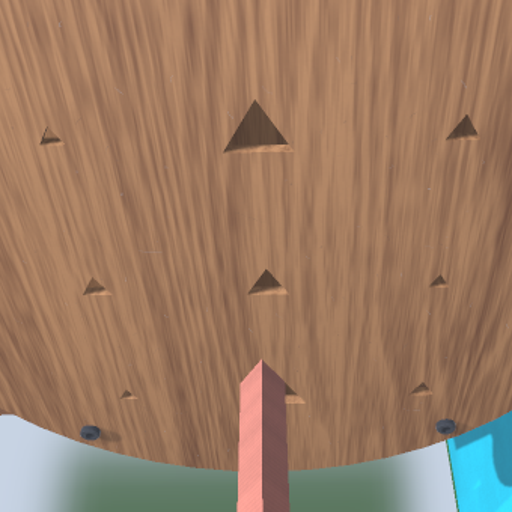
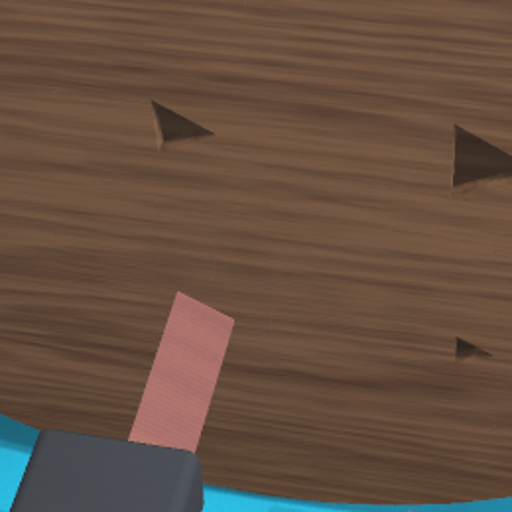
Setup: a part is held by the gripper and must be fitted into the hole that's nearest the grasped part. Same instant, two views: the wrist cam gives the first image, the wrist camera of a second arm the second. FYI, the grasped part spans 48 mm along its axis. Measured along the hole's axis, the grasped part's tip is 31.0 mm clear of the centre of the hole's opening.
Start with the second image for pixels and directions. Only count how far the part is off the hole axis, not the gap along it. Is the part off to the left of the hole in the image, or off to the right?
It's off to the right.
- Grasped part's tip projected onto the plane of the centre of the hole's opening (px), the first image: [267, 252]
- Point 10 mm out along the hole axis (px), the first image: [265, 320]
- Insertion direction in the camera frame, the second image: [0.20, -0.79, 0.59]
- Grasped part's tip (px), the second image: [198, 312]
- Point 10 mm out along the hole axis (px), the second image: [156, 180]
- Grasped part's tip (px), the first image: [262, 373]
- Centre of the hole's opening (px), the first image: [267, 286]
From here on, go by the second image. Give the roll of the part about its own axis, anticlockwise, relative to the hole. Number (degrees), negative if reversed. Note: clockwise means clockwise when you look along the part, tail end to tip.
-1
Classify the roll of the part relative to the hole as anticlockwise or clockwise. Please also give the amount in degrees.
1 deg clockwise
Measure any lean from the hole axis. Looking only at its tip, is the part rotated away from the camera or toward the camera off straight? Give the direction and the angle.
Toward the camera, 3°
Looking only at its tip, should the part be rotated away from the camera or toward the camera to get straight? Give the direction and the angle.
Away from the camera, 3°
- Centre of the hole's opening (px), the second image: [175, 129]
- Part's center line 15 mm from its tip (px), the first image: [262, 454]
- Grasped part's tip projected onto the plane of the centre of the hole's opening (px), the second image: [253, 142]
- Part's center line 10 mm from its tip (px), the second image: [178, 376]
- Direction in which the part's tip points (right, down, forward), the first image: [-0.05, -0.59, 0.80]
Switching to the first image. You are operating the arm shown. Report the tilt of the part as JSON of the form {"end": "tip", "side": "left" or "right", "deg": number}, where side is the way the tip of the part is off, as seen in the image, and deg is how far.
{"end": "tip", "side": "left", "deg": 3}
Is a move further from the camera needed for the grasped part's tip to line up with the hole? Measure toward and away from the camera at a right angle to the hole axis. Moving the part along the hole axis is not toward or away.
Yes
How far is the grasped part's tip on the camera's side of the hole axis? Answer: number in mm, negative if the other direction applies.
+11
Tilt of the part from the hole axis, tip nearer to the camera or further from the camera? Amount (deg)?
0 deg
